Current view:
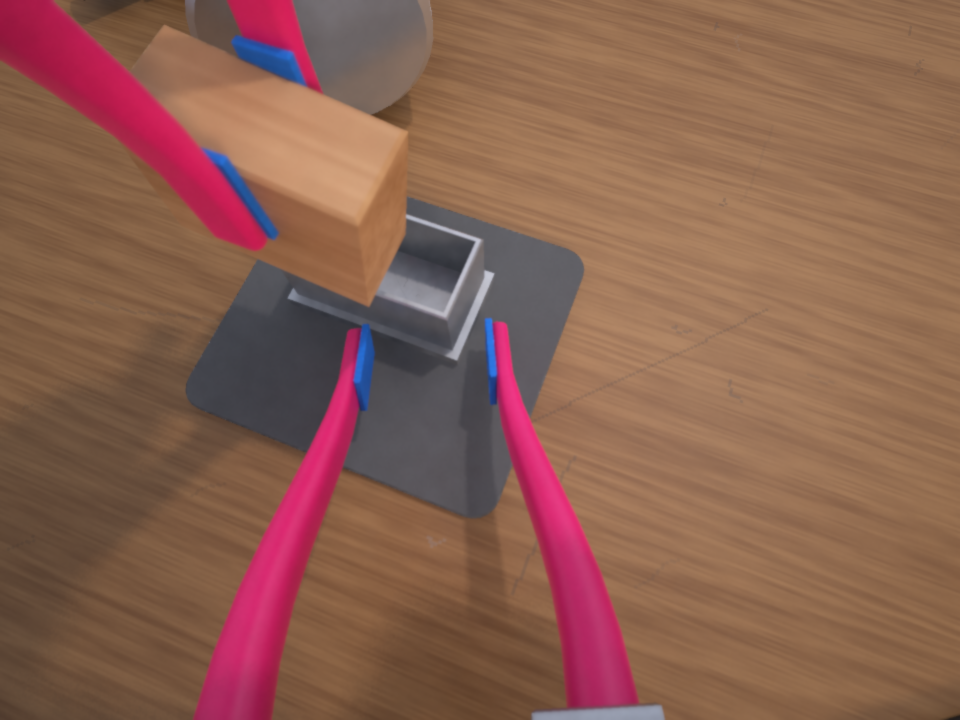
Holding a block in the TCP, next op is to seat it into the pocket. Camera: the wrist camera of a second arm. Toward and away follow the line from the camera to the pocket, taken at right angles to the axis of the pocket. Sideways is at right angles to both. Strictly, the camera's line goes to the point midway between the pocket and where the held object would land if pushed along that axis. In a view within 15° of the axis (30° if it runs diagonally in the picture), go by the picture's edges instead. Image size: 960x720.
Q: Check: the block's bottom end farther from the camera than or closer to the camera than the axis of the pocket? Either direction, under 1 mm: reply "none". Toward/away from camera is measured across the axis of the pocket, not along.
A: none

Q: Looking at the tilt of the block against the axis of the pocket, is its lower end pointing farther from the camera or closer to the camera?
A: Farther

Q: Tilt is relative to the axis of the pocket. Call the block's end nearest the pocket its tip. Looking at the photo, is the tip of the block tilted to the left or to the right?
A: To the left.

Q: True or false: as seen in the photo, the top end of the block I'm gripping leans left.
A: False

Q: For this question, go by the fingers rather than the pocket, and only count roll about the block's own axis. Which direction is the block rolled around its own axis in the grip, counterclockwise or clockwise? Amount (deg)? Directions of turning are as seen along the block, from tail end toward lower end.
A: 0°
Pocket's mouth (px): (377, 247)
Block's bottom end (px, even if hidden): (297, 231)
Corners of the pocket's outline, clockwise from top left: (317, 188), (475, 241), (443, 312), (279, 254)
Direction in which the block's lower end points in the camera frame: [-0.13, 0.26, 0.96]
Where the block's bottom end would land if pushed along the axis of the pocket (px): (321, 273)
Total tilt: 10°
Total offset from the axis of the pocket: 14 mm
